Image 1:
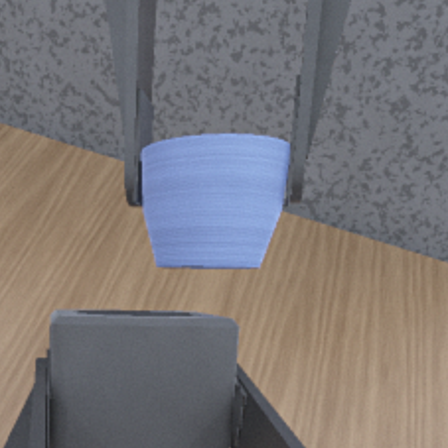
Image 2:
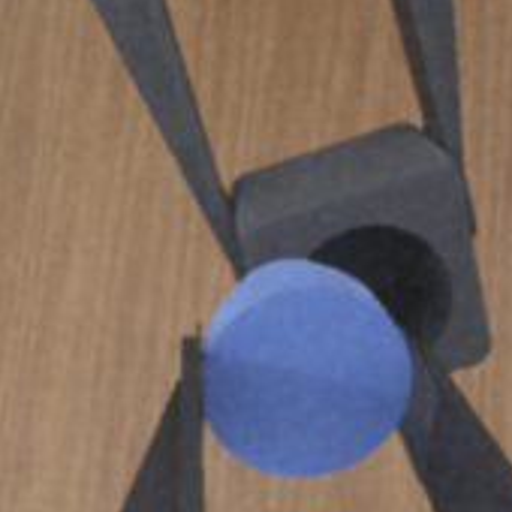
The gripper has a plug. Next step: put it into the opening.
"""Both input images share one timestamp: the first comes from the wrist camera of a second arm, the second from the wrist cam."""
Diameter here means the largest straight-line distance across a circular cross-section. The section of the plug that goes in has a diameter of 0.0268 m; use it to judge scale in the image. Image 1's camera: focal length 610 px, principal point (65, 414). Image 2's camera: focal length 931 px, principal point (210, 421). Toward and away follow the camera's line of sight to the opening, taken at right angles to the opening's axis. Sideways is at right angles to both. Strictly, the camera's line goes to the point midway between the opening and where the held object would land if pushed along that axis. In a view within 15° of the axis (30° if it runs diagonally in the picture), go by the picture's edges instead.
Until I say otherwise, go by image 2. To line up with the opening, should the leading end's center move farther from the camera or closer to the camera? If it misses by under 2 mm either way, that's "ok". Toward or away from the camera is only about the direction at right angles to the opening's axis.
Farther

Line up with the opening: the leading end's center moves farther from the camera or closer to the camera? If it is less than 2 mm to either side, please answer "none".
Farther
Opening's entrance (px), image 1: (136, 313)
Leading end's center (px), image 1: (207, 267)
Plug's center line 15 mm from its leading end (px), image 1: (212, 189)
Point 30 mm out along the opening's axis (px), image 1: (142, 164)
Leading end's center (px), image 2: (289, 322)
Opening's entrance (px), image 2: (369, 305)
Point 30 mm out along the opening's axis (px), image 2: (409, 389)
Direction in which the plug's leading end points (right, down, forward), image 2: [-0.03, -0.49, 0.87]
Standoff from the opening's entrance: 9.6 mm
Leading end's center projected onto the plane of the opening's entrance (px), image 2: (282, 299)
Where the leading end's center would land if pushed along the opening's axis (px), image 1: (204, 315)

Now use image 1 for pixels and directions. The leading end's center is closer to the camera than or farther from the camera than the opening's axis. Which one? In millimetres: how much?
3.0 mm closer
